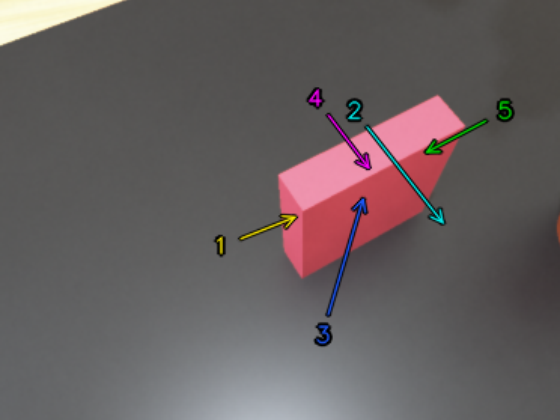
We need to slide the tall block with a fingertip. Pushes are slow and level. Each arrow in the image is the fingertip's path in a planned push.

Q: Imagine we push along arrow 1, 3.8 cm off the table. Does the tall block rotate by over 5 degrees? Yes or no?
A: No
